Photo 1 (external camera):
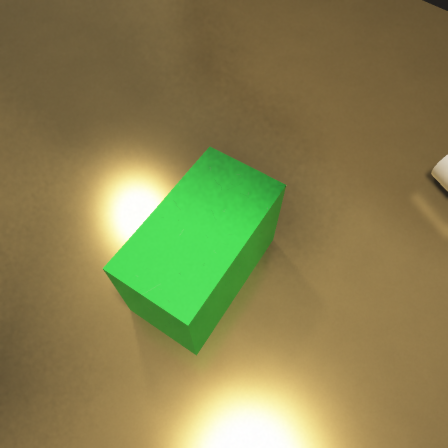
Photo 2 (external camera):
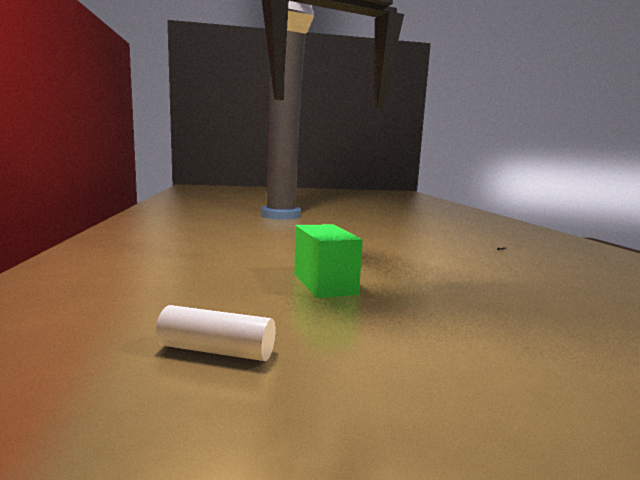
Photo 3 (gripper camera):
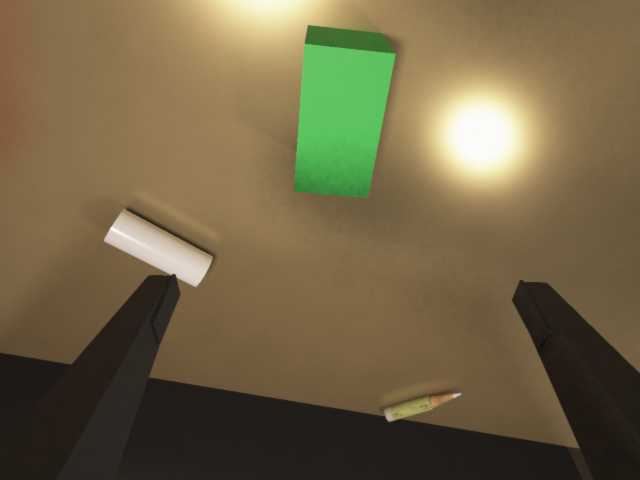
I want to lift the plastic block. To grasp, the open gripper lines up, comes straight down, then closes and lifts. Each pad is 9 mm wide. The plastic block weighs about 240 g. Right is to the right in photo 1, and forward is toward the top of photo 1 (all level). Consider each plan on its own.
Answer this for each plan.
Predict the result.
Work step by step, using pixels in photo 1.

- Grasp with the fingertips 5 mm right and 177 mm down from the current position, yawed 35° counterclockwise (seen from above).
Open fingertips: (120, 269) and (306, 251)
Their height above the table: 23 mm
Way in: clear.
The fingers overlap it by 38 mm from their tips.
Width at the pads: 70 mm
Once gripped, the pads press on it about 20° from head-on.
Weight: about 240 g
Center of mass: (203, 251), 3 mm horizontally from the middle of where it's gripped
The pads can hold that.
Answer: It's held firmly, and lifts cleanly.

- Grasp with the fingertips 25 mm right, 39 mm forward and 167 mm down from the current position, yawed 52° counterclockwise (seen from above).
Open fingertips: (165, 225) and (325, 166)
Their height above the table: 34 mm
Way in: a finger hits the plastic block at (160, 204).
Answer: A finger hits the plastic block on the way in.

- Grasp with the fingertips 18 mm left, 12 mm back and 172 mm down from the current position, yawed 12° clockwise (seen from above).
Open fingertips: (108, 220) and (250, 338)
Their height above the table: 28 mm
Way in: clear.
The fingers overlap it by 33 mm from their tips.
Width at the pads: 48 mm
Once gripped, the pads press on it head-on.
Weight: about 240 g
Center of mass: (203, 251), 20 mm horizontally from the middle of where it's gripped
The pads can hold that.
Answer: It's held firmly, and lifts cleanly.
